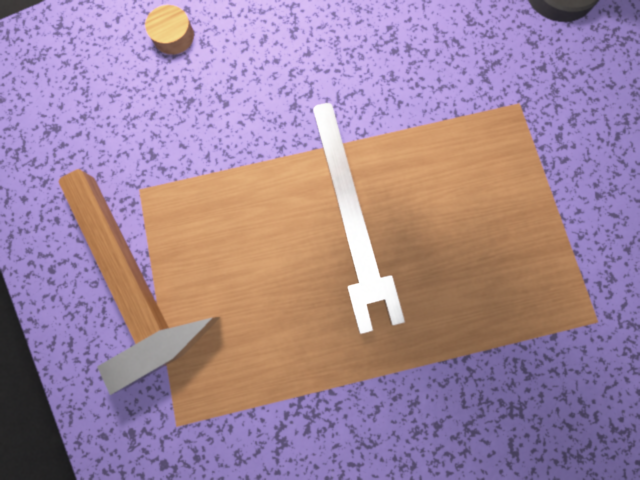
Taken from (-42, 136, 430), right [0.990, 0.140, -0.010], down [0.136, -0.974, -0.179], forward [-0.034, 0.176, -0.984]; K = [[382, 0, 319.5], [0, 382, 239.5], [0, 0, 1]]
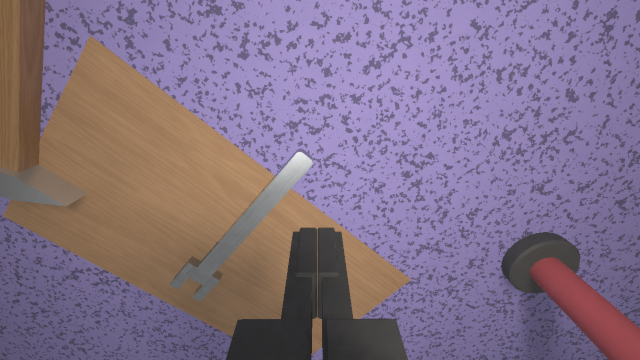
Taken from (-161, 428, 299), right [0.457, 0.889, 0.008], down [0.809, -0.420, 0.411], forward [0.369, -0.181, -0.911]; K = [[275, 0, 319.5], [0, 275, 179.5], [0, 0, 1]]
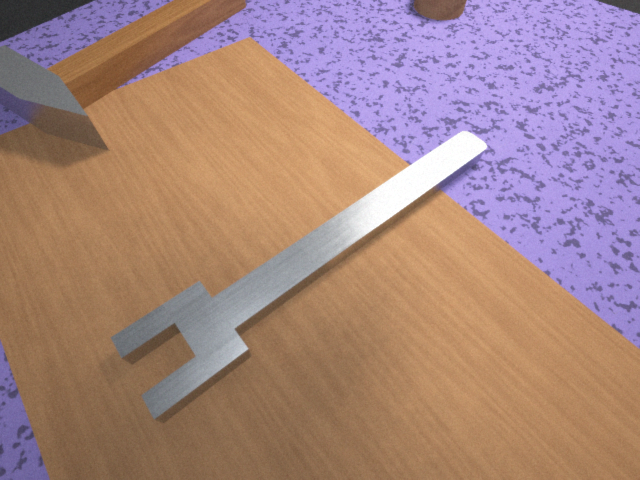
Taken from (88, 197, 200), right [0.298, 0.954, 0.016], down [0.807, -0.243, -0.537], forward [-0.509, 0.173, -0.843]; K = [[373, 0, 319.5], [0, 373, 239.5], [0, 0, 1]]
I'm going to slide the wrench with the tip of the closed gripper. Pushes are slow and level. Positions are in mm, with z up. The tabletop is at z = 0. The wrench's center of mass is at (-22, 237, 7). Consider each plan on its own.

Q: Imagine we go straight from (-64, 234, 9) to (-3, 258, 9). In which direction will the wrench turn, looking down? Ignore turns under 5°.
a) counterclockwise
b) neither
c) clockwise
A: c

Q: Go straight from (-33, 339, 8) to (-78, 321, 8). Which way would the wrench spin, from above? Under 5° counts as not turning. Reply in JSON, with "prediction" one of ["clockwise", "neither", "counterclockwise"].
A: {"prediction": "counterclockwise"}

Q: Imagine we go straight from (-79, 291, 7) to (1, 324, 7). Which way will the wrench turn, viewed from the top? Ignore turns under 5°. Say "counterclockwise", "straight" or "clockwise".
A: clockwise

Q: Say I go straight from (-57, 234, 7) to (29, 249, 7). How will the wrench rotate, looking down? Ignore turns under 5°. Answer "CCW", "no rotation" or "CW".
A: CW

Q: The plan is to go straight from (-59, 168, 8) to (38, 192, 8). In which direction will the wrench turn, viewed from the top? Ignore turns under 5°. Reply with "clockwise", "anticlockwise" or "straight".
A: anticlockwise

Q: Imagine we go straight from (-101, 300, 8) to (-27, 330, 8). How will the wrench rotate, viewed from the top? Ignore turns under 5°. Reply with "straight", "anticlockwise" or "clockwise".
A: clockwise

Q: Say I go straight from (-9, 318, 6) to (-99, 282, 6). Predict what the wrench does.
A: It slides, and turns counterclockwise by about 30° (seen from above).

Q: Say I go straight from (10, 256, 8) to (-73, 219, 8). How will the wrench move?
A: It slides, and turns counterclockwise by about 30° (seen from above).

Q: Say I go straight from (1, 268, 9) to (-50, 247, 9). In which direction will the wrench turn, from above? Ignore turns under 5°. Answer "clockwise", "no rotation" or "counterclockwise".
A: counterclockwise
